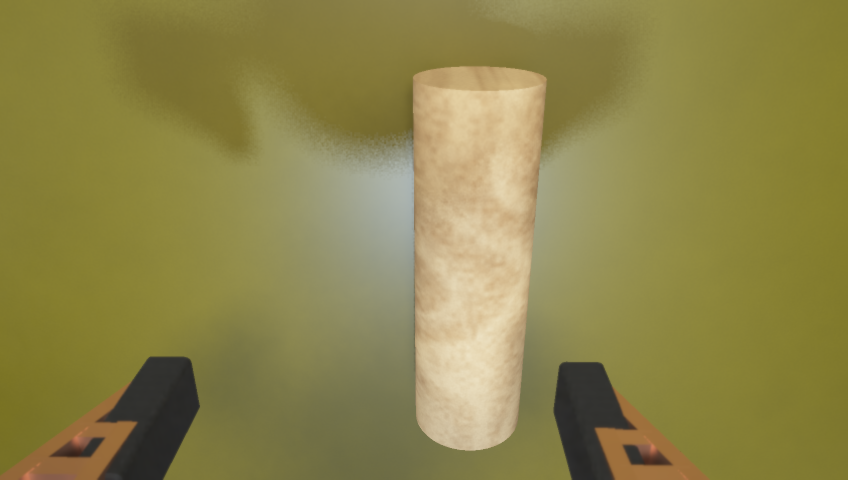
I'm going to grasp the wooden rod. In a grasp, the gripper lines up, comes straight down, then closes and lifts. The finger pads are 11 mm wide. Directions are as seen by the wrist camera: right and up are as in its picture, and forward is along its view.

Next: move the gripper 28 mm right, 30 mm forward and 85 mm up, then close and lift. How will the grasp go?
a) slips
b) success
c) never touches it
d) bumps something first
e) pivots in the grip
c
